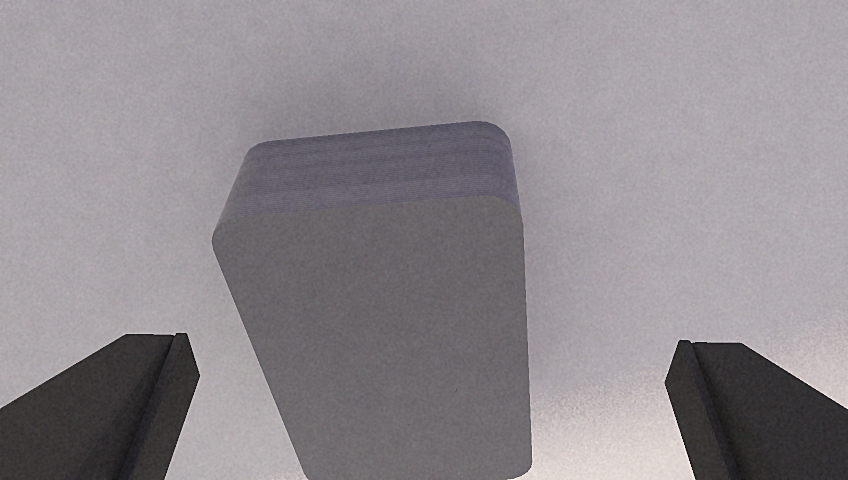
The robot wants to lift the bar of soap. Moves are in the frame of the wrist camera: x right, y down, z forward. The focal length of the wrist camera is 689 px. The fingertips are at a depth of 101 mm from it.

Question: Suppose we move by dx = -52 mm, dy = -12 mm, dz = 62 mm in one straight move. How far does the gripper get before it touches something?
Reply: About 43 mm

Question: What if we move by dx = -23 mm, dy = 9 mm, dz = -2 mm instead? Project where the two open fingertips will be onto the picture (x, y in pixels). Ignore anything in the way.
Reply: [27, 416] and [513, 424]

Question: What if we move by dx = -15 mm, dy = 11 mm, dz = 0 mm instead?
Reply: [93, 430] and [568, 438]

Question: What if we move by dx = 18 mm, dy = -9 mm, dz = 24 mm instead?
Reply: [338, 283] and [722, 288]
